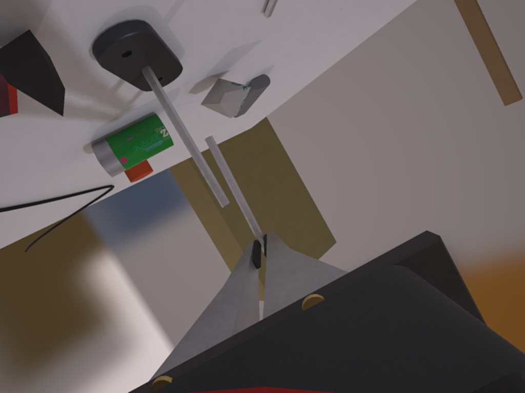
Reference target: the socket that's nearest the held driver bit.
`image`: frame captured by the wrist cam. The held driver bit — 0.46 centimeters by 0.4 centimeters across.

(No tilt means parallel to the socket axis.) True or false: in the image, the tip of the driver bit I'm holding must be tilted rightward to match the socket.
False
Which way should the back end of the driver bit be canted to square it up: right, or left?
It should be canted right.
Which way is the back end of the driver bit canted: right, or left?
It's canted left.
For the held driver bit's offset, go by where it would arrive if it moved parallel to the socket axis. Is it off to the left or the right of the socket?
right
